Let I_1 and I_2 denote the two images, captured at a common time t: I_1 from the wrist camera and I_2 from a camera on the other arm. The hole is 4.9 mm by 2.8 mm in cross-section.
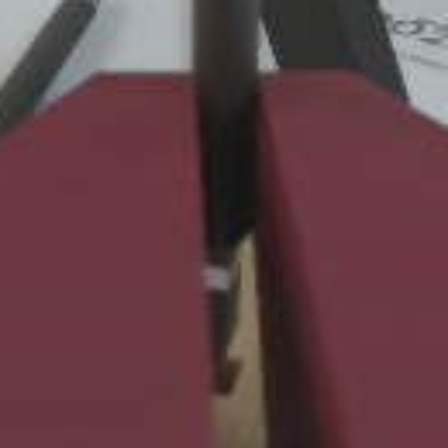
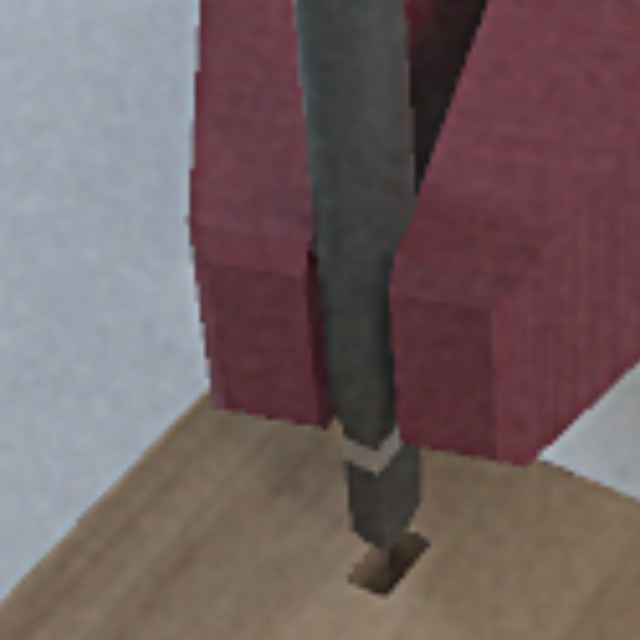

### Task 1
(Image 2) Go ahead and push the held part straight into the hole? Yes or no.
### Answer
Yes. It's lined up and straight, so push it straight in.

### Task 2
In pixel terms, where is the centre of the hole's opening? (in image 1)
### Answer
[220, 374]

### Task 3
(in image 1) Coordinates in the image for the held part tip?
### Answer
[219, 351]

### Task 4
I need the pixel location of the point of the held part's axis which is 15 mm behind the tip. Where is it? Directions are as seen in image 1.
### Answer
[222, 183]

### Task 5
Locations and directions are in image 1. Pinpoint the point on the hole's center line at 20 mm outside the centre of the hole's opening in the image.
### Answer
[226, 149]

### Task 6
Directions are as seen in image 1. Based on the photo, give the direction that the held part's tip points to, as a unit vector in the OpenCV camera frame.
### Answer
[0.00, 0.89, 0.47]

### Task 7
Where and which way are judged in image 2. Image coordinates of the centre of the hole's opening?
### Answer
[388, 559]

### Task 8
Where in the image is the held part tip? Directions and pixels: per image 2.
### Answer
[388, 533]

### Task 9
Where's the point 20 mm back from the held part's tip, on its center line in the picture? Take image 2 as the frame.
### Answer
[369, 268]

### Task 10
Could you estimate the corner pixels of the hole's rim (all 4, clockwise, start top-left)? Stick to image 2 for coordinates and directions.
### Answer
[390, 521], [431, 540], [385, 598], [343, 578]

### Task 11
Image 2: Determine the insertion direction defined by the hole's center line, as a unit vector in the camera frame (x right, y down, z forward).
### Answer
[0.04, 0.80, 0.60]

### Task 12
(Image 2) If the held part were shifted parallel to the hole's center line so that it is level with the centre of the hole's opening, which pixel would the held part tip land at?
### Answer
[391, 560]

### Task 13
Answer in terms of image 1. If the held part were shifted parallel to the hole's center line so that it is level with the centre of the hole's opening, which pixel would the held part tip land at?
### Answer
[218, 374]

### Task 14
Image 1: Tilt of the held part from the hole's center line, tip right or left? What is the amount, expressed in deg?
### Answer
0 degrees
